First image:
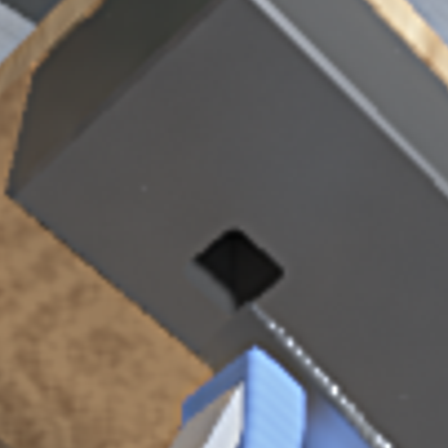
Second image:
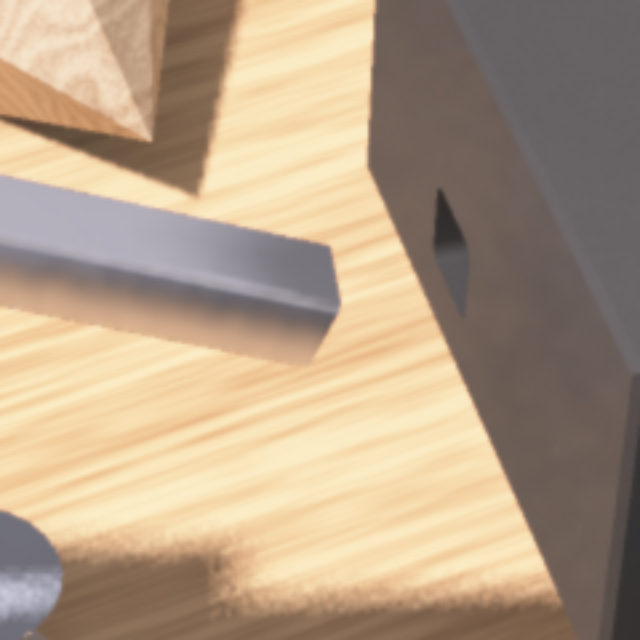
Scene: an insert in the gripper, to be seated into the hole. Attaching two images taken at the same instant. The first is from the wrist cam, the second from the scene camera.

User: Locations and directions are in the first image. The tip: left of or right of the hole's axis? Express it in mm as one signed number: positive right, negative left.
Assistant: +2.2
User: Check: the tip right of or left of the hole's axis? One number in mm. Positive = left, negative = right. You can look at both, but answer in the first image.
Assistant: -2.2
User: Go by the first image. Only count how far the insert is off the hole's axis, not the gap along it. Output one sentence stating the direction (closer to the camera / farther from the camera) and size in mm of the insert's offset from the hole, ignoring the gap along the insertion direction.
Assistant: The insert is 2.9 mm farther from the camera.
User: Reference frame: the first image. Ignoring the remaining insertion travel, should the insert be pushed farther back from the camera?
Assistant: No.
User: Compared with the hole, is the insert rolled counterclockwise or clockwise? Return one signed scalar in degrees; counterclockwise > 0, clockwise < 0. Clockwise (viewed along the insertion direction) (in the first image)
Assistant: -1
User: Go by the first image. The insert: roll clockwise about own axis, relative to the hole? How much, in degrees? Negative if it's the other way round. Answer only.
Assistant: +1
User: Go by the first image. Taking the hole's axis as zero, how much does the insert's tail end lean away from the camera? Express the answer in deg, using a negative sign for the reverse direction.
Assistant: -22
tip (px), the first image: (249, 351)
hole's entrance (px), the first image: (233, 272)
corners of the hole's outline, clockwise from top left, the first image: (177, 271), (234, 223), (289, 273), (232, 319)
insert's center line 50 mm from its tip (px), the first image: (319, 442)
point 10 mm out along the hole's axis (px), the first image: (233, 308)
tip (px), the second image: (317, 306)
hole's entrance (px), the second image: (451, 252)
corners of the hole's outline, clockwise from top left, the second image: (437, 180), (470, 251), (464, 325), (432, 254)
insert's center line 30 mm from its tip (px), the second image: (56, 252)
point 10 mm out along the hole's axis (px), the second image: (364, 269)
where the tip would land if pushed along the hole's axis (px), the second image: (461, 278)
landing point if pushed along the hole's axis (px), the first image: (248, 289)
